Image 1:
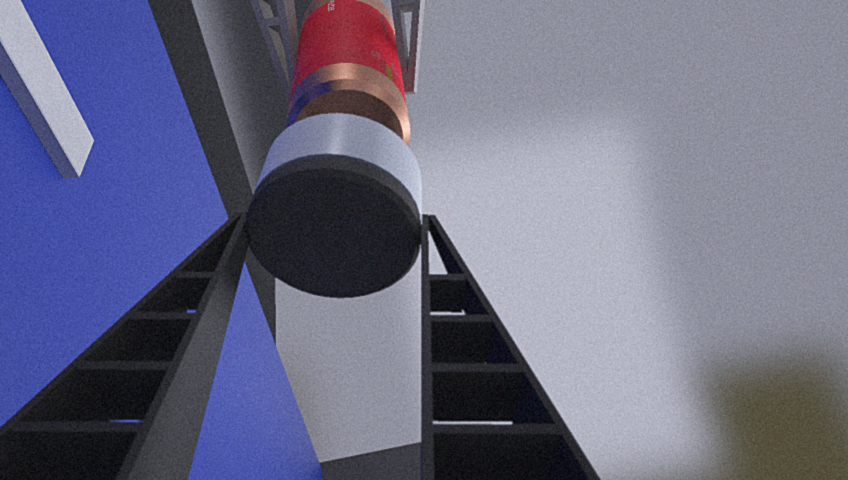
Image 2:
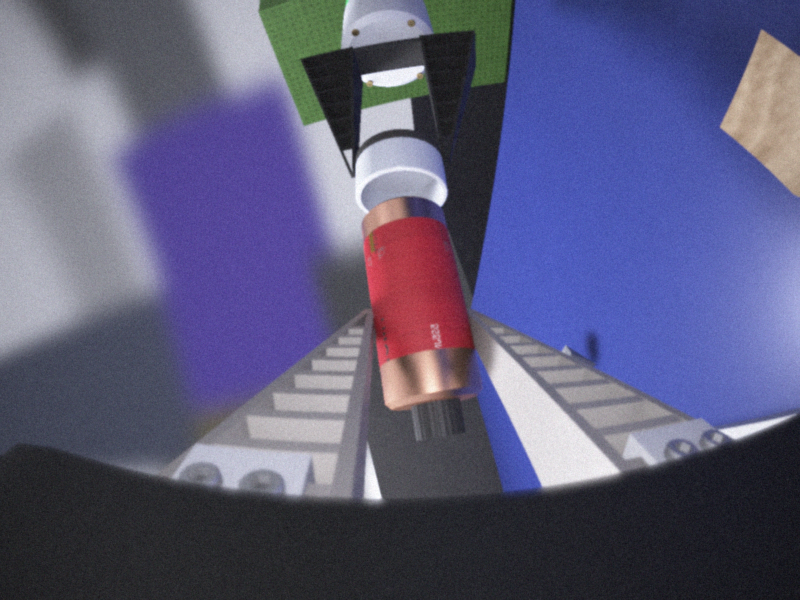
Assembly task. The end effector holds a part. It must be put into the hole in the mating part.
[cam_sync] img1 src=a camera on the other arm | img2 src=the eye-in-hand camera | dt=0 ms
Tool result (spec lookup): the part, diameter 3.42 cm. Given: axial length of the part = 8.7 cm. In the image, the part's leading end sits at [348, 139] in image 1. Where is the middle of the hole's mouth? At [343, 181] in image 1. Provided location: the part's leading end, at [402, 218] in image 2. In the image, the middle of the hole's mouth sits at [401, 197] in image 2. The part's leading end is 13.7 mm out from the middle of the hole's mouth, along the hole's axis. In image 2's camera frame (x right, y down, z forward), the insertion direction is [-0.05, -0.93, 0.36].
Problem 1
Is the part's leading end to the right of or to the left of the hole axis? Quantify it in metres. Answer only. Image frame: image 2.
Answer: Left, 0.0007 m
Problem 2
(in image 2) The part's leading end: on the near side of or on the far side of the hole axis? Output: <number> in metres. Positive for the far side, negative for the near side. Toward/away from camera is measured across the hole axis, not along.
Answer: -0.0038
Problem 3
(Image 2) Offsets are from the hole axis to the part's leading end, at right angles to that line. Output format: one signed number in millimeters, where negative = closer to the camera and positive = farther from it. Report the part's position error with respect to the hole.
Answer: -3.8
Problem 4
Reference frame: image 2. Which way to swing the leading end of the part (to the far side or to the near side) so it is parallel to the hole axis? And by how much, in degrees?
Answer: 0 degrees
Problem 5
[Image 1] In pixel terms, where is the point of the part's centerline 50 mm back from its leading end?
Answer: [348, 61]
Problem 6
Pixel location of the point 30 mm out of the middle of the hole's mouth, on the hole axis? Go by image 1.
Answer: [353, 121]
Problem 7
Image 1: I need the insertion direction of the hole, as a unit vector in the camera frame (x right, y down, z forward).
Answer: [0.00, 0.68, -0.74]
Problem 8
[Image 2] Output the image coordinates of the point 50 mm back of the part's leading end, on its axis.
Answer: [423, 334]
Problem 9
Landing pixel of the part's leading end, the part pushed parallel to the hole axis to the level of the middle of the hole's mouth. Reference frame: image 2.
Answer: [400, 192]
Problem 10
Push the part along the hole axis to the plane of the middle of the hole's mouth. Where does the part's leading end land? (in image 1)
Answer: [343, 169]
